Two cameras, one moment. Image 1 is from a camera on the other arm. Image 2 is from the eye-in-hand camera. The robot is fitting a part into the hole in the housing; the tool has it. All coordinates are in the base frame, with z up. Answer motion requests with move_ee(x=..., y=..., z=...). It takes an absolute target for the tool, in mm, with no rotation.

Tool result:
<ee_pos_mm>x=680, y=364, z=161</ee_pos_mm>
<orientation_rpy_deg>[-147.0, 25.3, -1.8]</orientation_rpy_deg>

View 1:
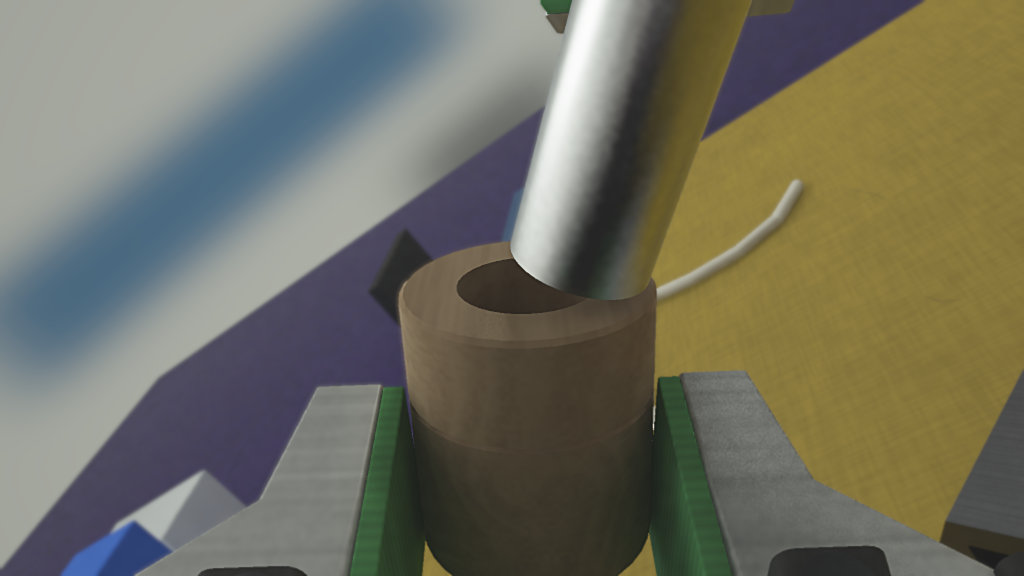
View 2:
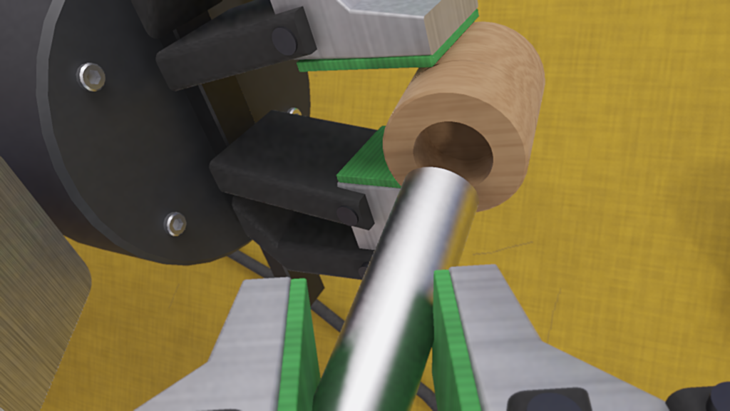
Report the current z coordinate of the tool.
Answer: 161 mm

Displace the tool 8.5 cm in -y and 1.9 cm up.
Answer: move_ee(x=680, y=279, z=180)
